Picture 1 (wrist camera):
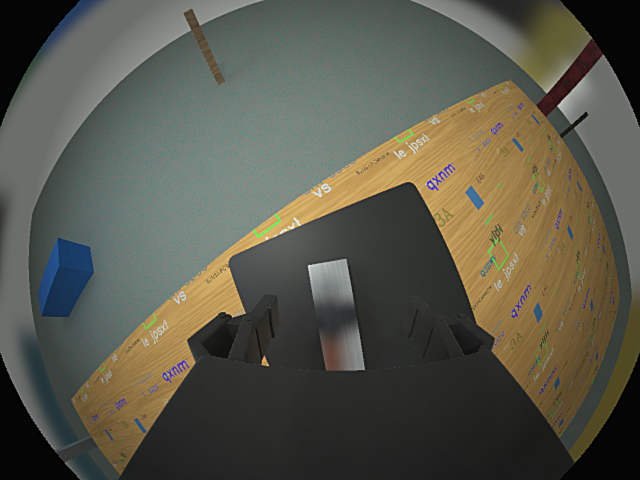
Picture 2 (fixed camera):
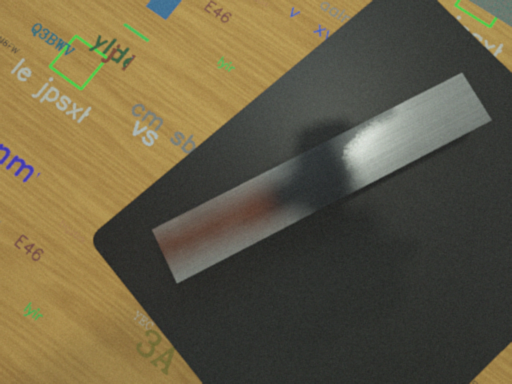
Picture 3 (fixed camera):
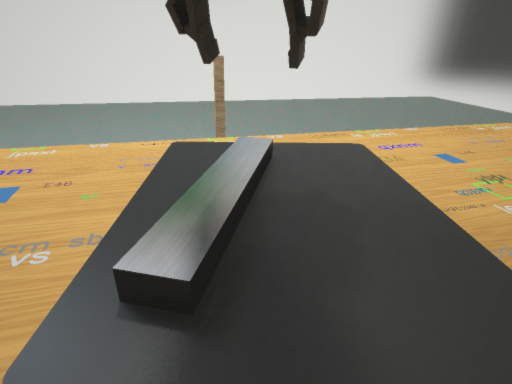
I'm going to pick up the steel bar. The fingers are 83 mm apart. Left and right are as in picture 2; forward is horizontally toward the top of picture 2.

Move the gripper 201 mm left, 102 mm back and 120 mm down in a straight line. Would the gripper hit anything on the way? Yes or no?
Yes
